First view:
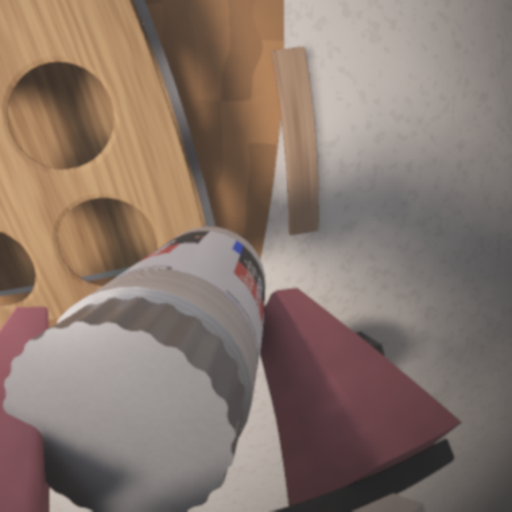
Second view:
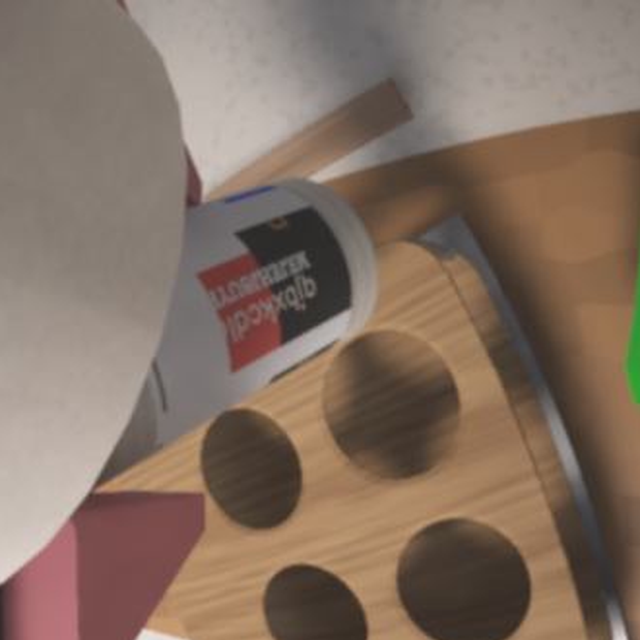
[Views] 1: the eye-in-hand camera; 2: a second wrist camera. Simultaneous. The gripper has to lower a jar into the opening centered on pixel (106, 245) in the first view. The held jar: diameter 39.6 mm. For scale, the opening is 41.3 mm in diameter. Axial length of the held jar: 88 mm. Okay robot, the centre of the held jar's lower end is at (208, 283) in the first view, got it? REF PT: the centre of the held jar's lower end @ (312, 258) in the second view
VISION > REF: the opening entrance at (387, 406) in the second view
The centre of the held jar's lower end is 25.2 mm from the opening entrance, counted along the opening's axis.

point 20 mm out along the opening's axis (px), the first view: (97, 271)
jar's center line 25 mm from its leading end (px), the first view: (194, 307)
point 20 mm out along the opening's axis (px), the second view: (356, 420)
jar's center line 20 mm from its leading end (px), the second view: (251, 285)
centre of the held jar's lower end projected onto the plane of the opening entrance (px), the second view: (357, 262)
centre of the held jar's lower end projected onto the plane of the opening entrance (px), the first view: (204, 248)
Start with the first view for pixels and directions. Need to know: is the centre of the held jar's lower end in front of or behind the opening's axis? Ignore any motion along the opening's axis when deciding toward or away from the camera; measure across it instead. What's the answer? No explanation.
in front
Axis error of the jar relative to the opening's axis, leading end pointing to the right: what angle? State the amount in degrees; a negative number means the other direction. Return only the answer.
+15
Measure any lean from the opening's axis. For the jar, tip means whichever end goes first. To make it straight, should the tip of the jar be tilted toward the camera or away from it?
The tip should be tilted 16° toward the camera.
